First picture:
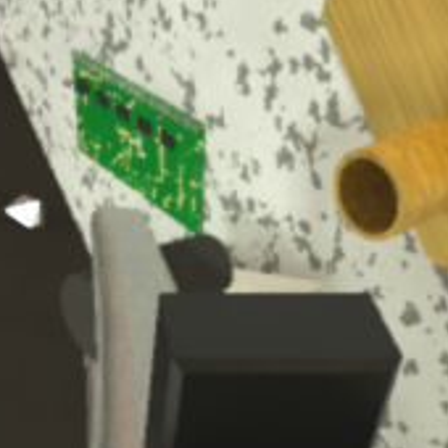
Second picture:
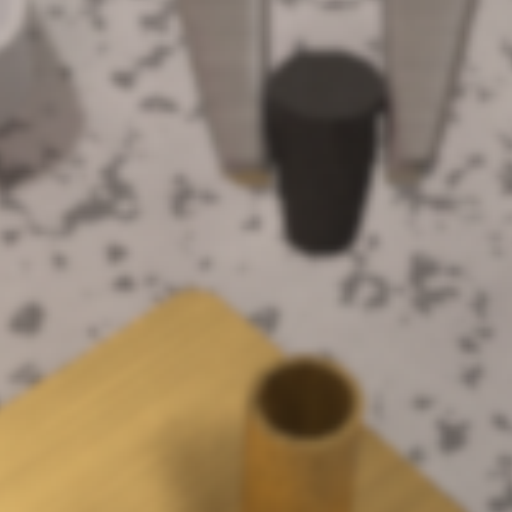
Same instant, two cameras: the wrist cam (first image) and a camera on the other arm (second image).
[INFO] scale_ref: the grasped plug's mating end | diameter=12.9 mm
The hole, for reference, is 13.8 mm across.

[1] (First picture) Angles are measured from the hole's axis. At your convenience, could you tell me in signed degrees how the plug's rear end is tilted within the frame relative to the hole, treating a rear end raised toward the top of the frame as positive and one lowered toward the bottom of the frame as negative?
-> -2°
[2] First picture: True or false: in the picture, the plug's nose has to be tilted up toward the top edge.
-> False
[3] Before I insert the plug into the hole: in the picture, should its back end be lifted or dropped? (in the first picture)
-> Lifted
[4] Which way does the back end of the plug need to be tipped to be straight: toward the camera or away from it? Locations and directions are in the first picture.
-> The back end needs to be tipped away from the camera.
